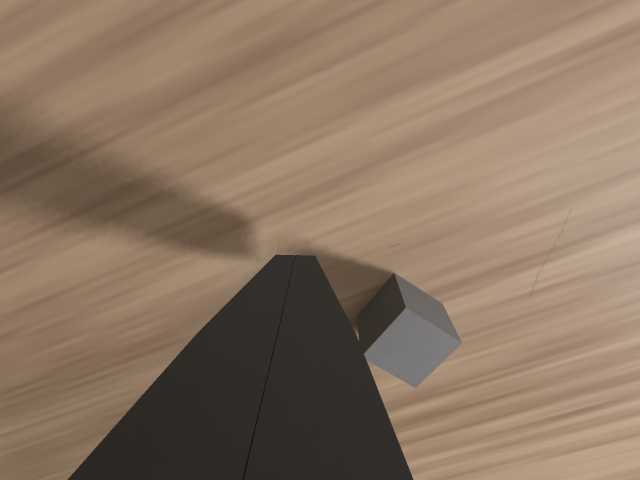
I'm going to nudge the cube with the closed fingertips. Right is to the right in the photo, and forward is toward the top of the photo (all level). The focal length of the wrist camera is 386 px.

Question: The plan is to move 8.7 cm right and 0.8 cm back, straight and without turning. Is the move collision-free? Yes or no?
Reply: No

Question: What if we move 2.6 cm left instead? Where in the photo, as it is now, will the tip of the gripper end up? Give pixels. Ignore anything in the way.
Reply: (223, 273)

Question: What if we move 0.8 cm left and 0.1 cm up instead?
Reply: (273, 275)
